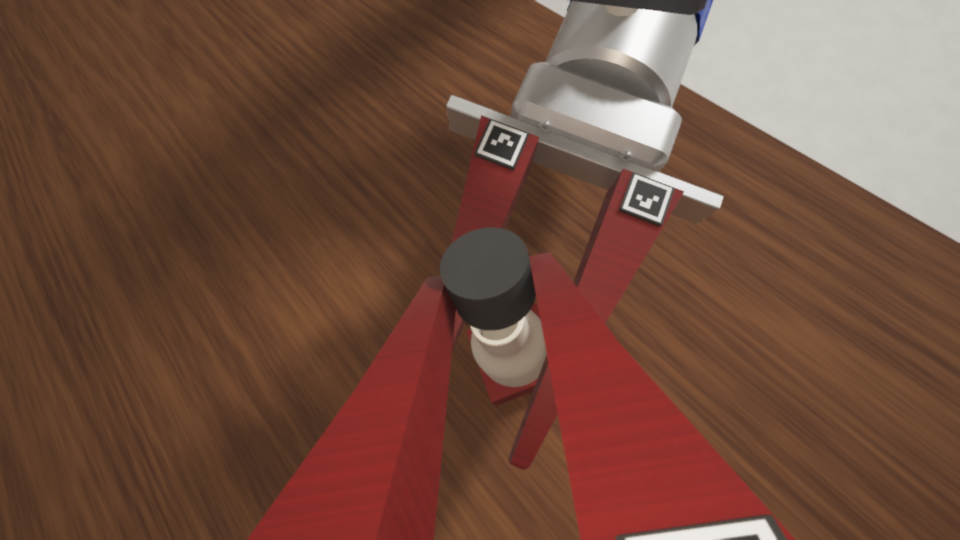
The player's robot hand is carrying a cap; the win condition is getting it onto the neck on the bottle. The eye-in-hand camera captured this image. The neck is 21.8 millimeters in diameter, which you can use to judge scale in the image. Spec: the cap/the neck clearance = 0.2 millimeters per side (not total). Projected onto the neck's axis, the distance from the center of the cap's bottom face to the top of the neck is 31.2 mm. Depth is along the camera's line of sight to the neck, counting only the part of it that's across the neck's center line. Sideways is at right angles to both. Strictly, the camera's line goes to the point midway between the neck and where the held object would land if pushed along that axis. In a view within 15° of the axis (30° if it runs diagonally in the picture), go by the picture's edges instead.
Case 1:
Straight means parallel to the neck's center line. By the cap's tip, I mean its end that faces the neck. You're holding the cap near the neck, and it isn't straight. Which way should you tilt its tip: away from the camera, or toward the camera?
away
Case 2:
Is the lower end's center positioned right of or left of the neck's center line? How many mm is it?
Right, 3.4 mm
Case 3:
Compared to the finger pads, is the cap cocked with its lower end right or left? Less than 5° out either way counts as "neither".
neither
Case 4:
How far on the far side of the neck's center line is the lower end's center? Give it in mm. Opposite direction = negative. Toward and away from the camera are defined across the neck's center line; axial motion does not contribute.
-4.2
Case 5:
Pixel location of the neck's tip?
[496, 318]
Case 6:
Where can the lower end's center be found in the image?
[495, 295]
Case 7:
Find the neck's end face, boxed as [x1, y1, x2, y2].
[470, 292, 523, 344]
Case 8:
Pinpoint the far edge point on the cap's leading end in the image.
[479, 267]
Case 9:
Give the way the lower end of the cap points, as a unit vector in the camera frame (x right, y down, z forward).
[0.22, 0.59, 0.77]
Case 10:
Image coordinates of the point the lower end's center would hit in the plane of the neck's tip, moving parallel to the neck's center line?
[508, 323]
